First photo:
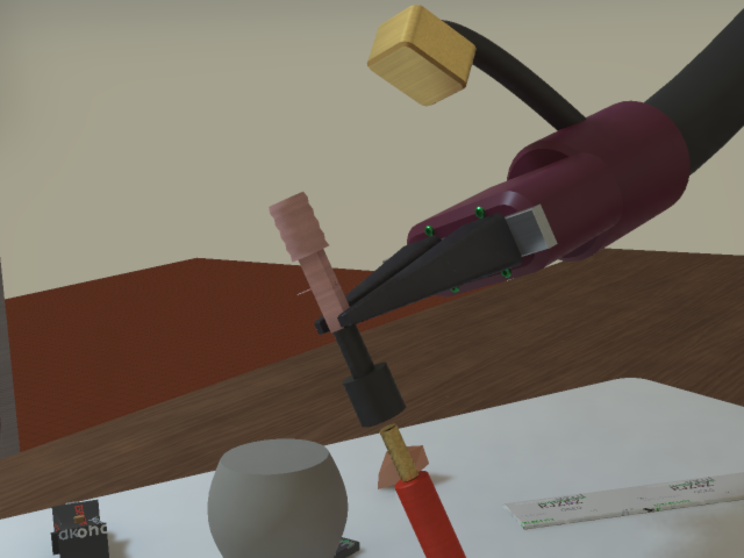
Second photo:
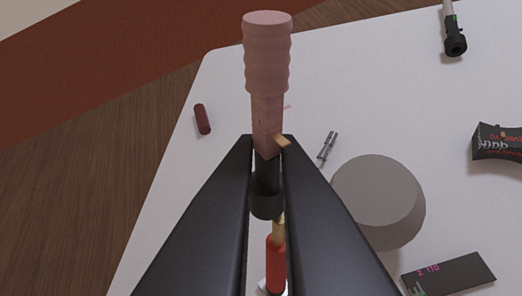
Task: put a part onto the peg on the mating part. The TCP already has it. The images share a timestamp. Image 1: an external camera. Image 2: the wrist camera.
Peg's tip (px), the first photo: (387, 427)
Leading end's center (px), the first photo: (384, 416)
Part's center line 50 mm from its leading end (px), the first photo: (332, 302)
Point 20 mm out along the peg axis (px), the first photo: (367, 382)
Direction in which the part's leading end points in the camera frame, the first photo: [0.41, 0.91, 0.08]
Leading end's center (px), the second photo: (266, 205)
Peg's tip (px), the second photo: (279, 218)
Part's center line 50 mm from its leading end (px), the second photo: (266, 131)
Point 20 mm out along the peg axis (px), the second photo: (280, 195)
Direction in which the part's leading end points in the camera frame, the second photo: [0.00, 0.75, 0.66]
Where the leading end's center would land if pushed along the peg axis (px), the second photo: (266, 212)
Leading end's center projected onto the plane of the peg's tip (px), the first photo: (390, 430)
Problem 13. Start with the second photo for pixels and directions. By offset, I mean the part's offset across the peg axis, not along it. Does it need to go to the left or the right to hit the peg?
right
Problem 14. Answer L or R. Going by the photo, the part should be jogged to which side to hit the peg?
R
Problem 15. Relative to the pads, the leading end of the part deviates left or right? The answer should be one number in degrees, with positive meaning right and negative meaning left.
0
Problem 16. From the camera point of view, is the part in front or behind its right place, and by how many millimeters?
Behind, 4.0 mm
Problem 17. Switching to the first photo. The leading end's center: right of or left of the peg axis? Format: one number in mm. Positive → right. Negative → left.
0.5
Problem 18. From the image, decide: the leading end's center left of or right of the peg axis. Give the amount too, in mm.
Right, 0.5 mm
